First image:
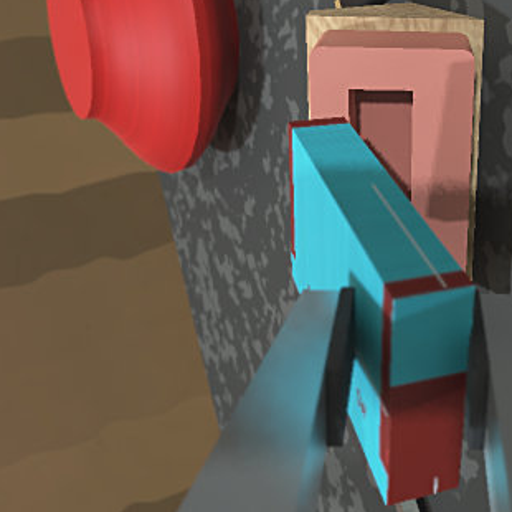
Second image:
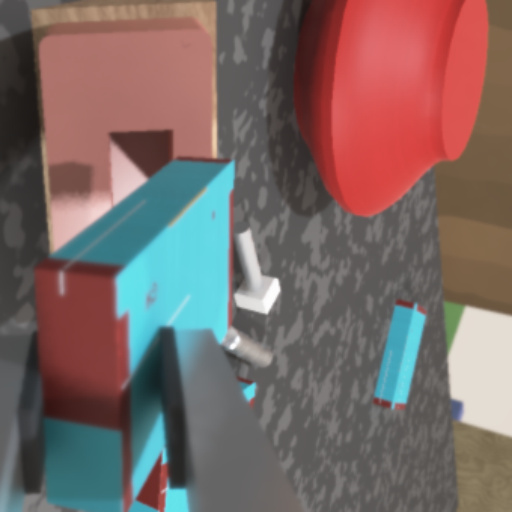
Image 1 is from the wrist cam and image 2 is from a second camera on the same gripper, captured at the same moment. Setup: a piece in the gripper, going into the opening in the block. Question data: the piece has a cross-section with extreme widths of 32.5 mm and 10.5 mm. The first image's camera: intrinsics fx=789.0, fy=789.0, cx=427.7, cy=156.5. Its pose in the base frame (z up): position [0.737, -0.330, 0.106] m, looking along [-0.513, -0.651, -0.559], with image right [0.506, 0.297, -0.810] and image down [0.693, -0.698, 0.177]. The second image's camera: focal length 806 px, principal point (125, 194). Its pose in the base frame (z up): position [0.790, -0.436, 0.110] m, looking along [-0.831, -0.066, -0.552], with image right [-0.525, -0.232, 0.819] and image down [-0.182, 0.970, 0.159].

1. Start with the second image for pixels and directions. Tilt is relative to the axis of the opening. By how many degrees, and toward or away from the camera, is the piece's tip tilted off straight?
7 degrees, away from the camera.
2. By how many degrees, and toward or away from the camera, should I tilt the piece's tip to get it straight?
7 degrees, toward the camera.
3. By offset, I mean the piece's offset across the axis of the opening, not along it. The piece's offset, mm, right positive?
11.2 mm
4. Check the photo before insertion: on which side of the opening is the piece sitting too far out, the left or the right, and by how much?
The right, 11.2 mm
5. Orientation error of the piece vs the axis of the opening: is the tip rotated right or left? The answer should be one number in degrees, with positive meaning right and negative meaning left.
20
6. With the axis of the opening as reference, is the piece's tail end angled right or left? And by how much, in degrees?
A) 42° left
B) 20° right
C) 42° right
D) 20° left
D
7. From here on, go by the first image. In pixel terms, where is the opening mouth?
(380, 170)
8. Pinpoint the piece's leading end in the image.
(317, 197)
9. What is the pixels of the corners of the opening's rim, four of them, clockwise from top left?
(348, 89), (412, 90), (410, 245), (350, 244)
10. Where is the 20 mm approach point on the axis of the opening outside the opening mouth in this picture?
(375, 207)
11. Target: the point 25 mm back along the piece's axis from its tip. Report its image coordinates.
(352, 262)
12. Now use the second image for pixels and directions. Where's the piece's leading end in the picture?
(205, 241)
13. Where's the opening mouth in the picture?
(143, 212)
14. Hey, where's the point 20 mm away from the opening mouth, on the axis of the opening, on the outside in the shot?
(146, 250)
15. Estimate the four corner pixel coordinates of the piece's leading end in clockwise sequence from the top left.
(178, 155), (234, 159), (231, 323), (179, 316)
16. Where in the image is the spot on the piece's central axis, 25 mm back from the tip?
(166, 289)
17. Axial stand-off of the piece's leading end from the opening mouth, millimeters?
16.3 mm
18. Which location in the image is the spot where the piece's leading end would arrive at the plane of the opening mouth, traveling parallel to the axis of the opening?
(197, 210)
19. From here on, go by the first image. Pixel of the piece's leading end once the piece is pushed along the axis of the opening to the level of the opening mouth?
(326, 168)
